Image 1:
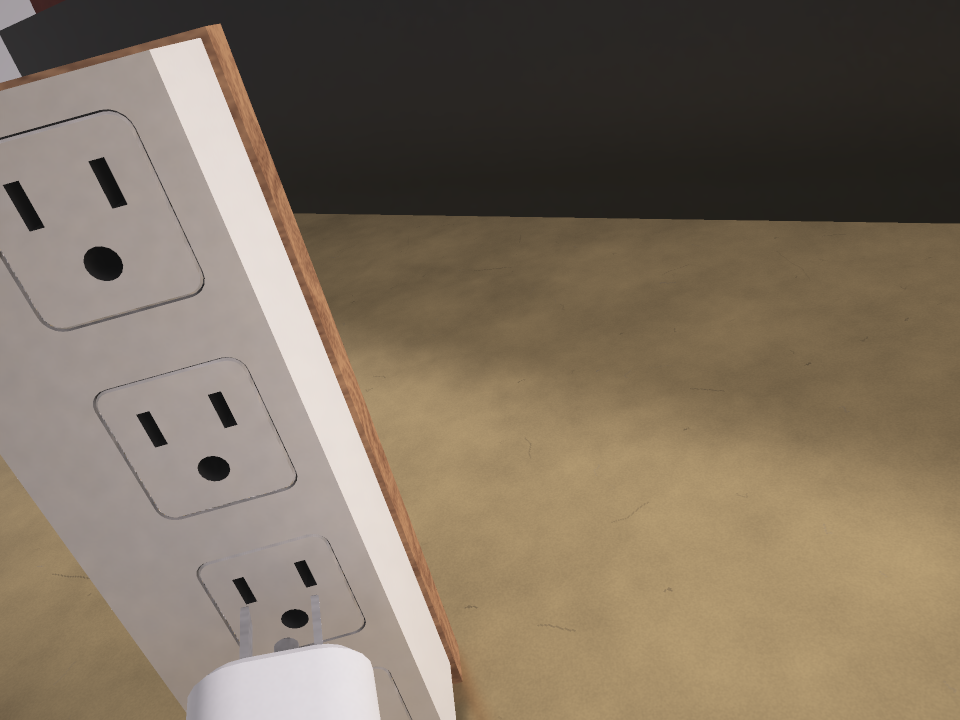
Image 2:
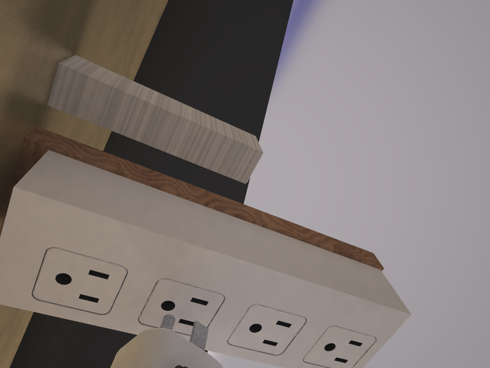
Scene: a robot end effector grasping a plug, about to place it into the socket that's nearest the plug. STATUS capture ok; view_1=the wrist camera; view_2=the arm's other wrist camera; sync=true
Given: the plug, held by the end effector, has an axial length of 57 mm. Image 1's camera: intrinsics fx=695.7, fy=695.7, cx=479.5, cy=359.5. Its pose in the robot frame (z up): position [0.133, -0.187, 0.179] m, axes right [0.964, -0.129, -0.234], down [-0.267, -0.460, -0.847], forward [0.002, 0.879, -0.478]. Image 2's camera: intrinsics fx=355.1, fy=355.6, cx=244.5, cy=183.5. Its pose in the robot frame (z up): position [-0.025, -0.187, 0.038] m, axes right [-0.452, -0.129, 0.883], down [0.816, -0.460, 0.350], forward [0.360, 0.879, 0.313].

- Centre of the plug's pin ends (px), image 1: (283, 625)
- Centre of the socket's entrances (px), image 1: (284, 599)
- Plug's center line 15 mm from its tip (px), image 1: (286, 698)
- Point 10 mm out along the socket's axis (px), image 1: (278, 639)
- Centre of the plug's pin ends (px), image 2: (181, 325)
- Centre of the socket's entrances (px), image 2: (181, 309)
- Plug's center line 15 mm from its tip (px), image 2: (171, 360)
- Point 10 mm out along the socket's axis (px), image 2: (181, 329)
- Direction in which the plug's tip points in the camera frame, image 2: [0.07, -0.47, 0.88]
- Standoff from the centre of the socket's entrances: 7.4 mm
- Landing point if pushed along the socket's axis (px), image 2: (181, 311)
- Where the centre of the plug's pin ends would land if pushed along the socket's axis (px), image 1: (288, 597)

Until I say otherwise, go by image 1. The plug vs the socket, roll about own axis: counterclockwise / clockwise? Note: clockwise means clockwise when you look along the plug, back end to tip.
Clockwise

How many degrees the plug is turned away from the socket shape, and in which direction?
16° clockwise

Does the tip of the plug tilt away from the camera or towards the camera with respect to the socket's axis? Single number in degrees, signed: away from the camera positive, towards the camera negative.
-6

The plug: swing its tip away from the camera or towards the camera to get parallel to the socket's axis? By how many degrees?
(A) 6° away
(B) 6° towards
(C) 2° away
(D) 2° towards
A

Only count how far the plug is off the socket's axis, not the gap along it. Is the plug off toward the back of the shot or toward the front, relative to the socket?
Toward the front

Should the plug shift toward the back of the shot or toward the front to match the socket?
Toward the back
